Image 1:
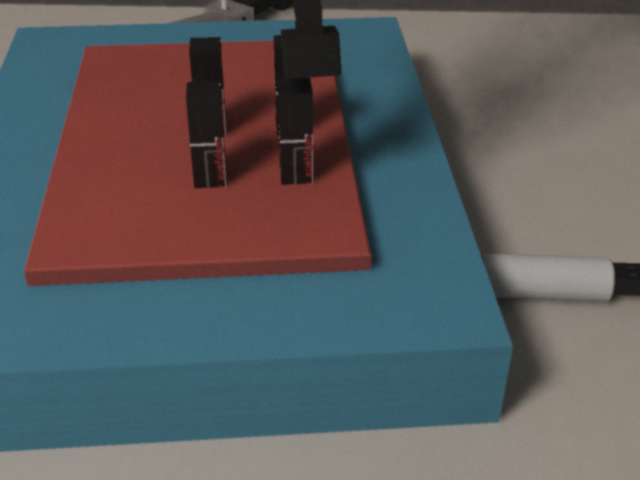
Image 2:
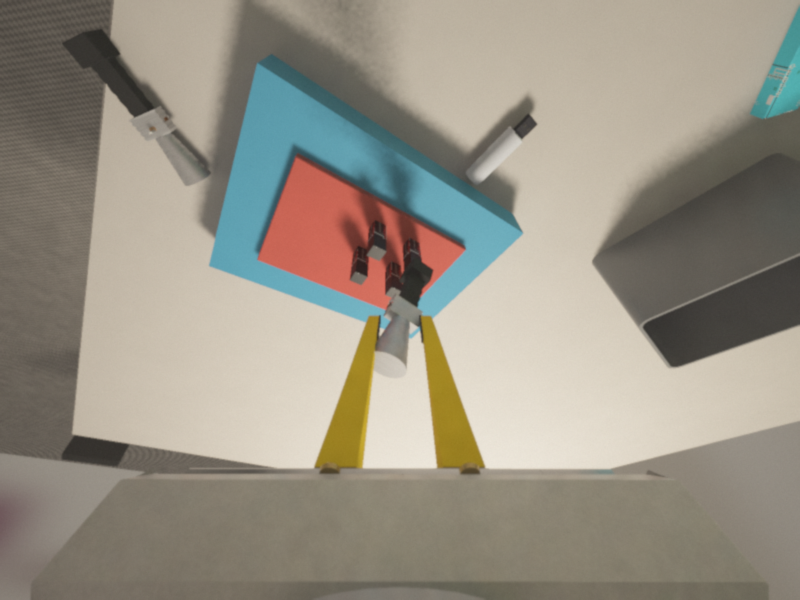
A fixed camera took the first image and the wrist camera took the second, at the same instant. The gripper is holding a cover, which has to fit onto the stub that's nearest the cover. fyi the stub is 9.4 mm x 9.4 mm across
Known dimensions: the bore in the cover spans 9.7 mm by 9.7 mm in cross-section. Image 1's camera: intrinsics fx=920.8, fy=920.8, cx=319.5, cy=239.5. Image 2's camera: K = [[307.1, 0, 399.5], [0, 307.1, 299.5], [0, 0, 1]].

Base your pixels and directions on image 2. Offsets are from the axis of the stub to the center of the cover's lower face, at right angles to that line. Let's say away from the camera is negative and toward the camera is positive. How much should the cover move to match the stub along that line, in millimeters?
-3.5 mm
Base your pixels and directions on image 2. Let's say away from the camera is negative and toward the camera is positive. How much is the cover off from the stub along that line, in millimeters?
+3.5 mm
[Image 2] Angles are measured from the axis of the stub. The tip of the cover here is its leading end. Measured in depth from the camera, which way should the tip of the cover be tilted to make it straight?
Toward the camera
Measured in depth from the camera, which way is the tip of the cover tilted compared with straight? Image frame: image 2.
Away from the camera
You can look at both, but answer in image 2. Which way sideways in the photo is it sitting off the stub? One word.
right
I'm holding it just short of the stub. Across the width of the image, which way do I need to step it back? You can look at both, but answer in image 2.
To the left.
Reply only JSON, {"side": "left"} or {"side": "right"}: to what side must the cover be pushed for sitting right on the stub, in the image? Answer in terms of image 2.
{"side": "left"}
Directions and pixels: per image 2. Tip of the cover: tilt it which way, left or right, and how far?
14° to the left
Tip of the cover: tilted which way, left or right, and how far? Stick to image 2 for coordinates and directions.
14° to the right
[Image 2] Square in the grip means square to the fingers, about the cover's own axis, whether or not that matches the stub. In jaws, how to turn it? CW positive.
-33°
